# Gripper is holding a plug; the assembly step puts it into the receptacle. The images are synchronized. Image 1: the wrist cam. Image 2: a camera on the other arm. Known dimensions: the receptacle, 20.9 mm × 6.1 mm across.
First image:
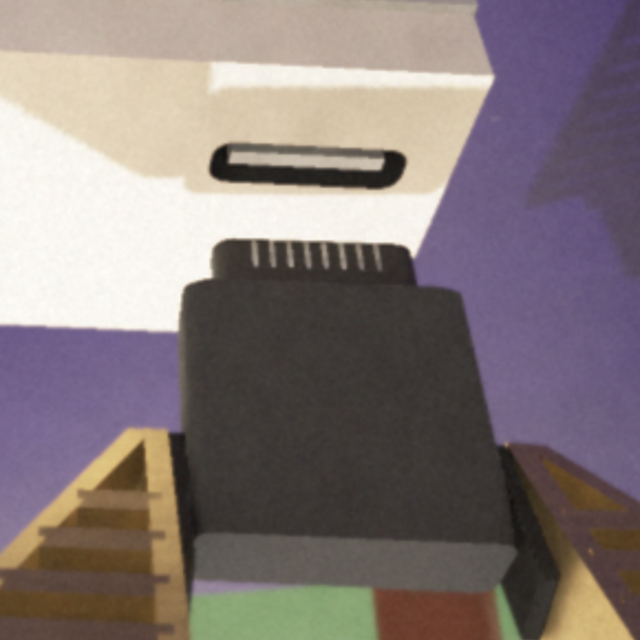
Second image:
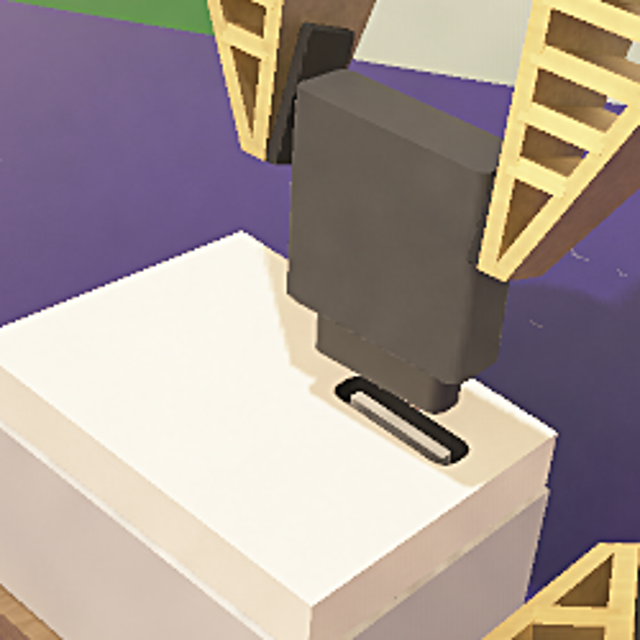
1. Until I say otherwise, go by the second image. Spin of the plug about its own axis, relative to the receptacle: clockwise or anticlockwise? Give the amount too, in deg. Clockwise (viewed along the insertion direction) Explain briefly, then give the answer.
Across its leading end, its midline runs from (324, 339) to (451, 409)
Matched to the receptacle, that would run from (327, 337) to (447, 411)
So it's rolled about 3° anticlockwise
Answer: Anticlockwise, 3 degrees
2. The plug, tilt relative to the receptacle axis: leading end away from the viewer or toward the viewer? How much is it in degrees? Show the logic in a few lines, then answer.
Leading end at (386, 373)
30 mm back along its center line: (407, 156)
If it were straight, that would be at (410, 161)
The difference has a component of 4.9 px away from the viewer
At about 4.35 px/mm, that's 4.9 / 4.35 = 1.1 mm
Its back end leans asin(1.1 / 30) = 2° that way, so its leading end points toward the viewer
Answer: Toward, 2 degrees
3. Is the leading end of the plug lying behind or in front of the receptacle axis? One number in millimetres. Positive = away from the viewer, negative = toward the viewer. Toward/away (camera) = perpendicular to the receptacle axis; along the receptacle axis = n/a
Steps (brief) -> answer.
The second image: leading end at (386, 373), receptacle at (400, 419)
The first image: leading end at (309, 257), receptacle at (307, 166)
Let g be the gap along the axis, d the offset away from the second image's camera, and s the offset to the right in the second image
s ≈ -2.5 mm
In the second image it looks 5.4 mm out along the axis: 0.77 g + 0.64 d + 0.01 s = 5.4
In the first image it looks 9.3 mm out along the axis: 0.73 g - 0.64 d - 0.24 s = 9.3
Solving: g = 9.4 mm, d = -2.9 mm
Answer: -2.9
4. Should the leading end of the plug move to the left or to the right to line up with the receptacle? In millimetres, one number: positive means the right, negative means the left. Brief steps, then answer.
Leading end at (386, 373), receptacle at (400, 419)
Gap along the axis ≈ 9.4 mm
Pushed straight in, it lands at (379, 431)
Its miss has a component of 19.8 px to the left
Scale that way ≈ 7.84 px/mm
Offset = 19.8 / 7.84 = 2.5 mm
Answer: 2.5
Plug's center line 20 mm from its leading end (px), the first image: (330, 419)
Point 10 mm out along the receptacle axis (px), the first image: (319, 237)
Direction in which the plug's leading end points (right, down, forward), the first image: [0.05, -0.75, 0.66]
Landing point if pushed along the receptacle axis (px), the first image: (298, 190)
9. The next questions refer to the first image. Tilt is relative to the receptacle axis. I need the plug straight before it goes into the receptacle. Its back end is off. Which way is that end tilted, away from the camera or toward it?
Toward the camera.
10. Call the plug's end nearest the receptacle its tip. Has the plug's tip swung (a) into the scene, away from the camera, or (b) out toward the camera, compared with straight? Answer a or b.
a
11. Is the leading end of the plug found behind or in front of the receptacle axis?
Behind
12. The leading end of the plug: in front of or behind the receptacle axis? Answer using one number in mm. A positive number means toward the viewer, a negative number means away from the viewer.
-3.5
